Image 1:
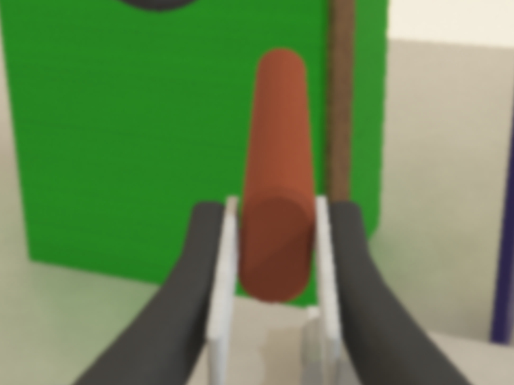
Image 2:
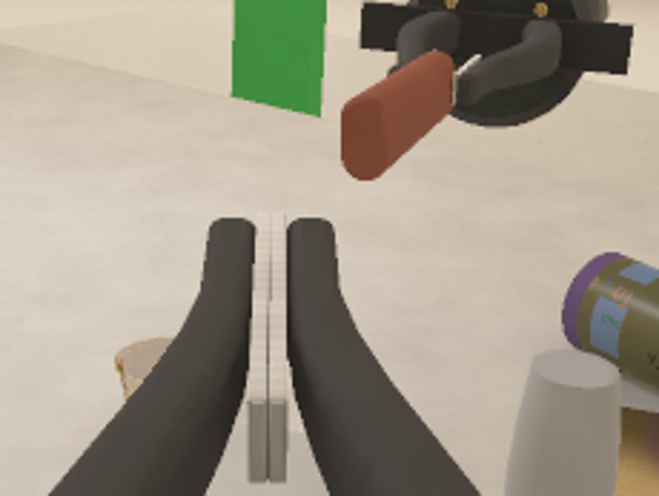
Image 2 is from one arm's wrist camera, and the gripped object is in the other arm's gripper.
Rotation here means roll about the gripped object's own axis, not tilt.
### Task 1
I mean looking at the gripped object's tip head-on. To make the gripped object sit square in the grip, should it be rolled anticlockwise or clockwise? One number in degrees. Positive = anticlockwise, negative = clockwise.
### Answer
-5
